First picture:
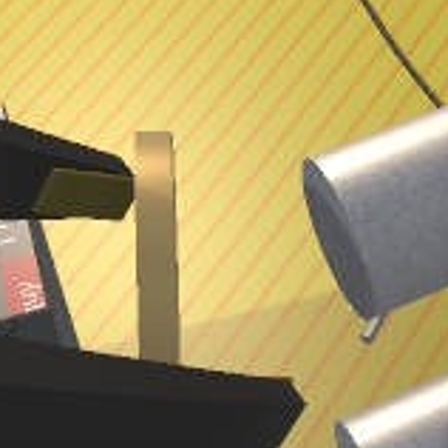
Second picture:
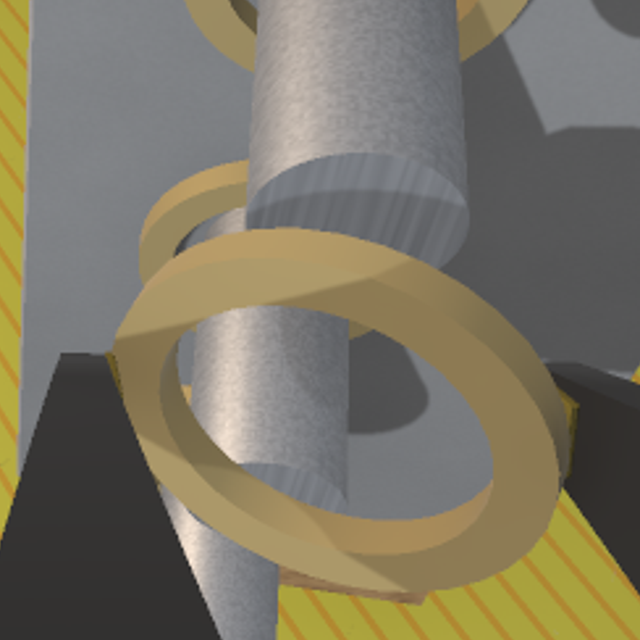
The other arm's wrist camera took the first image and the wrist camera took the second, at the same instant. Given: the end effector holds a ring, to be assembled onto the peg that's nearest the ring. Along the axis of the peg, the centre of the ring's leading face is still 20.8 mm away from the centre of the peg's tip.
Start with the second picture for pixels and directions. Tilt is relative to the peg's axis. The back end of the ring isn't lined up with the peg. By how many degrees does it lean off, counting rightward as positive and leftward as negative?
-17°

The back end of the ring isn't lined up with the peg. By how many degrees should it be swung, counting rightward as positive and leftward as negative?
+17°

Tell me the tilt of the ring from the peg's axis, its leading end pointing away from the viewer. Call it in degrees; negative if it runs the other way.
12

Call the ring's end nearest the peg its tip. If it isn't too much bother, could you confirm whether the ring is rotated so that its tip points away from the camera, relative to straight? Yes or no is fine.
Yes

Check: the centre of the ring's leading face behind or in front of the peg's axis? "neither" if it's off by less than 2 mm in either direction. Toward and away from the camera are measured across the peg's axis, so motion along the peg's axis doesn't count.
neither

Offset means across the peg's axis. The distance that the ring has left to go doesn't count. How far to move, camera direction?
0.9 mm toward the camera.
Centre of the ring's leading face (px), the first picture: (176, 298)
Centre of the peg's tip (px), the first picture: (336, 240)
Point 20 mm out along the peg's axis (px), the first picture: (186, 299)
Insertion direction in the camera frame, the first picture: [0.89, -0.35, 0.30]
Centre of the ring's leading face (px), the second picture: (331, 403)
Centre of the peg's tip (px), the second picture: (354, 226)
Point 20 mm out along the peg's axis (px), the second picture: (353, 391)
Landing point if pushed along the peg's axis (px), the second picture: (334, 232)
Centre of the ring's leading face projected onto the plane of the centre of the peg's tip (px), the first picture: (331, 237)
